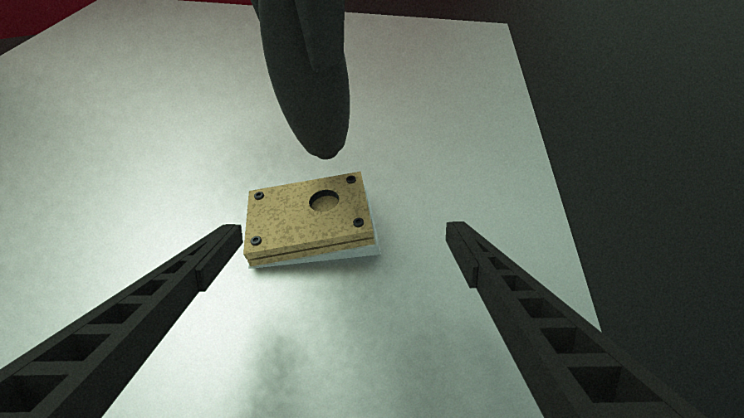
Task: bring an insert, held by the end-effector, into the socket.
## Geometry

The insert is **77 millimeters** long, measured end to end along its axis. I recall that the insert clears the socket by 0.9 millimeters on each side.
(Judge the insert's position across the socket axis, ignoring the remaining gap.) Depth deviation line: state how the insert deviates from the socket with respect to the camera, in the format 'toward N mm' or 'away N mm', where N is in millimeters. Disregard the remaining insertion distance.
away 20.7 mm
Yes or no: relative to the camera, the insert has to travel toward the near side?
Yes
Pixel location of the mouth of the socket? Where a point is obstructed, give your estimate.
[324, 200]
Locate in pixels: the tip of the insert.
[327, 152]
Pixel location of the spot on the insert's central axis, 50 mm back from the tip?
[304, 53]
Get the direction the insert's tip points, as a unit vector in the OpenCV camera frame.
[0.10, 0.67, 0.73]
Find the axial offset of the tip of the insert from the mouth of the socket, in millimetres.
10.8 mm
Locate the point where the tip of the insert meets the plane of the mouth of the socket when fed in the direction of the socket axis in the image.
[331, 169]
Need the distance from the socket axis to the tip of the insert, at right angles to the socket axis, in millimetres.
21.9 mm
